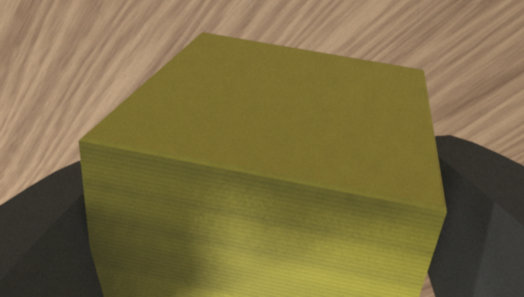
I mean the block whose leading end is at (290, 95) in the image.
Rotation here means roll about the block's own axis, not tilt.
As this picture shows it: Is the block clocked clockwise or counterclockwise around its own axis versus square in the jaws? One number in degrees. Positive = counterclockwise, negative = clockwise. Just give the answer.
-14
